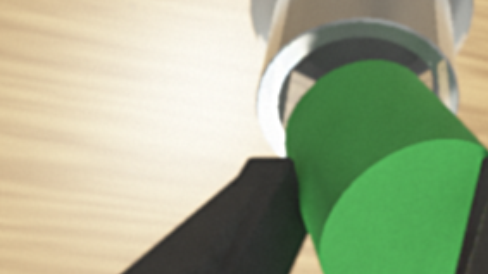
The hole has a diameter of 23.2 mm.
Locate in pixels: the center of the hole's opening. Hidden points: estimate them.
(360, 104)
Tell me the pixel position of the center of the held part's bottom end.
(360, 126)
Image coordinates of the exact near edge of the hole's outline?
(363, 36)
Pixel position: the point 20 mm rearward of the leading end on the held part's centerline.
(408, 206)
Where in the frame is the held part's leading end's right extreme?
(430, 113)
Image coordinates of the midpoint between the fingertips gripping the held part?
(394, 195)
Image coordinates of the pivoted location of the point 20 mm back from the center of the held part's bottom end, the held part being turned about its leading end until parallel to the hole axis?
(355, 223)
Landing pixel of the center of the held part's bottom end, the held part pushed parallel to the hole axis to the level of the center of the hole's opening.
(361, 104)
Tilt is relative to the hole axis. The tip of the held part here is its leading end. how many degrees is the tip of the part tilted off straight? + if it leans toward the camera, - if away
-4°
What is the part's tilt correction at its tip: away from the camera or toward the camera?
The tip needs 4° toward the camera.
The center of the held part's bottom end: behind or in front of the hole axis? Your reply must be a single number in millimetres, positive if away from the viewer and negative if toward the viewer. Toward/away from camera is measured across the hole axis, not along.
0.0
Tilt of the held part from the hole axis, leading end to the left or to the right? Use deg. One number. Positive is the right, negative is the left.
-19
